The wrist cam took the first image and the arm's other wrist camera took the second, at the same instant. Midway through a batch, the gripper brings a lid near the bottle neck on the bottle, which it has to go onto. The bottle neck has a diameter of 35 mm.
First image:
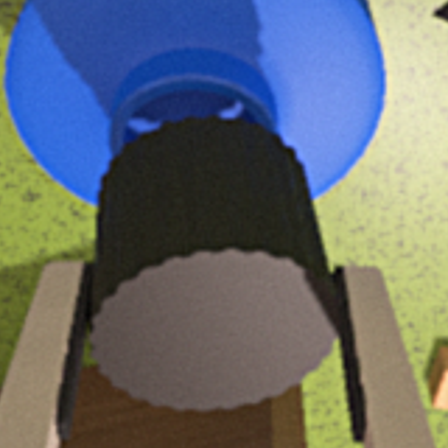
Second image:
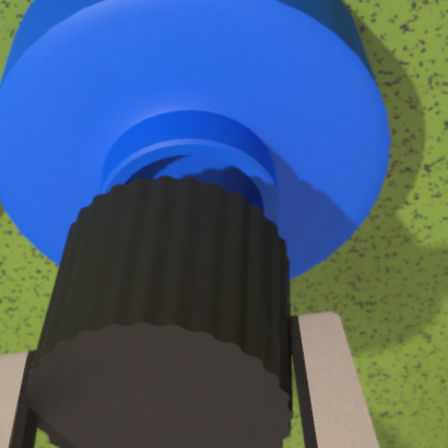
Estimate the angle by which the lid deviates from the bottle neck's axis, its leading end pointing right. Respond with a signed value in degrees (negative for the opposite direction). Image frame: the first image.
-5
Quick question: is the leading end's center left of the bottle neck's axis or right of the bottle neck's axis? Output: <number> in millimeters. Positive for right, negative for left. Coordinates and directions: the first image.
2
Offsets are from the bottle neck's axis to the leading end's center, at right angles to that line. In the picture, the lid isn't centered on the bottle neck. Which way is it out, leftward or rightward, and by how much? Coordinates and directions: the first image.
Rightward, 2 mm
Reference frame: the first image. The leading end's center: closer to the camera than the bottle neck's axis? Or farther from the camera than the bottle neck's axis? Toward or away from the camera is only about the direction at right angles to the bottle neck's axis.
Farther
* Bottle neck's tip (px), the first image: [193, 145]
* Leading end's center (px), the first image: [203, 196]
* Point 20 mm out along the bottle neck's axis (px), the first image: [190, 221]
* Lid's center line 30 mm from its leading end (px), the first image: [216, 335]
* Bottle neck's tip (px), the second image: [189, 213]
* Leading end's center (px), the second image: [176, 260]
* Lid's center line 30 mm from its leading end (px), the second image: [158, 410]
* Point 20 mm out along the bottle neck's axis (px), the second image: [190, 293]
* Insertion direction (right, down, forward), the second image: [0.00, -0.53, 0.85]
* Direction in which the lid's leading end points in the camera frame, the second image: [0.09, -0.54, 0.83]
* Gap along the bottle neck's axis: 13 mm
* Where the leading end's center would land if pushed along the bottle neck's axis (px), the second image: [176, 211]
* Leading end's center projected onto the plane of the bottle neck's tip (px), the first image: [205, 149]
